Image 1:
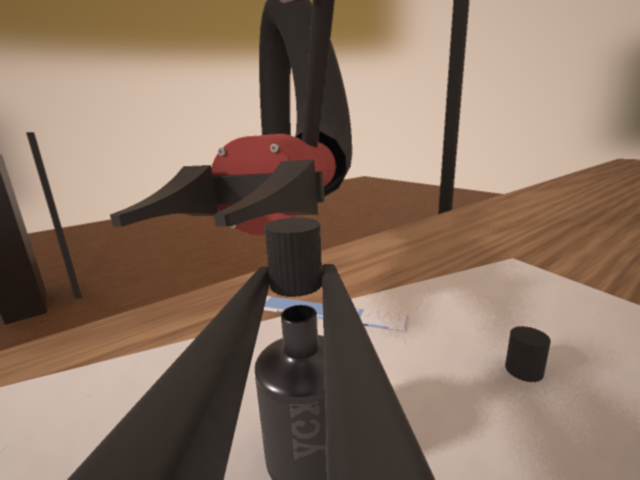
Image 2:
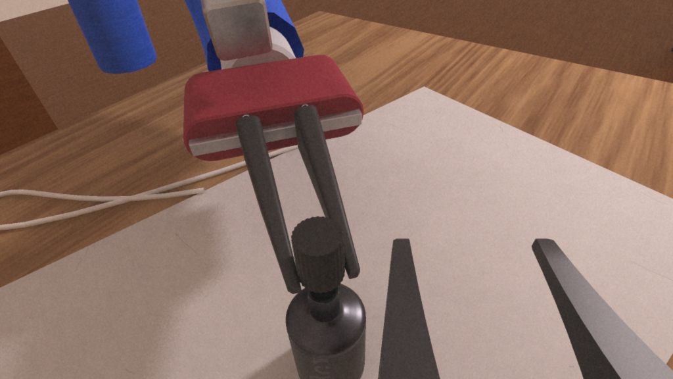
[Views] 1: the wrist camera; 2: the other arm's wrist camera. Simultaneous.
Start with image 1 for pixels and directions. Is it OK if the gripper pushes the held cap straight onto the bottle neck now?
Yes. It's lined up and straight, so slide it straight on.
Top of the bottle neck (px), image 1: [298, 313]
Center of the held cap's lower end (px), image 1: [296, 284]
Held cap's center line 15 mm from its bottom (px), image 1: [293, 246]
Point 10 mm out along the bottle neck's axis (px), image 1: [297, 289]
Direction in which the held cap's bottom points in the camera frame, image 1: [0.04, 0.95, 0.32]
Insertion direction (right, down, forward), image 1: [0.04, 0.95, 0.32]
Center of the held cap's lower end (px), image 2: [321, 272]
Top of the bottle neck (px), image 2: [322, 289]
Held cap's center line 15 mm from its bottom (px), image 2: [318, 248]
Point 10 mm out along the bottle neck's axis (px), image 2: [321, 275]
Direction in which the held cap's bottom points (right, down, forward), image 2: [0.04, 0.74, 0.67]
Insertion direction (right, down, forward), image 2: [0.04, 0.74, 0.67]
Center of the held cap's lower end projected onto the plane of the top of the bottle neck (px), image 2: [323, 289]
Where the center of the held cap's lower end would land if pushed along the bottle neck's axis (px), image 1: [298, 313]

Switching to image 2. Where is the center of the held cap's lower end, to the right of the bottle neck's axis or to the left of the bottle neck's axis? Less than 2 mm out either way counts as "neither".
neither
